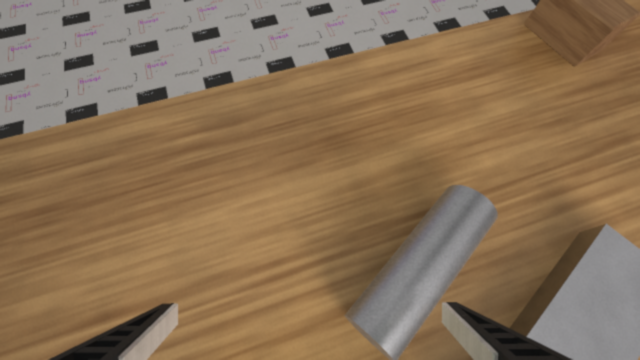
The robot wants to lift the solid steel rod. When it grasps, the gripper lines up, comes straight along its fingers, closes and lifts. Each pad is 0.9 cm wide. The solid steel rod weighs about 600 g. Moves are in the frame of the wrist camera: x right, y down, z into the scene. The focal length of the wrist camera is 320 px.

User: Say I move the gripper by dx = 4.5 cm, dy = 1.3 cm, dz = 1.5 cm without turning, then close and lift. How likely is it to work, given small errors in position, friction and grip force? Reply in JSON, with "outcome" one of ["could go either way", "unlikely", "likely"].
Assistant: {"outcome": "unlikely"}

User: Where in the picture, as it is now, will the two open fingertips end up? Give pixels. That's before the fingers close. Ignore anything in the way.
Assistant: (290, 328) and (524, 326)

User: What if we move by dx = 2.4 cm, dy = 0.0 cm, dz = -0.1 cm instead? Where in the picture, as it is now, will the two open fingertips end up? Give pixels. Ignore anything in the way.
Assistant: (235, 314) and (499, 312)
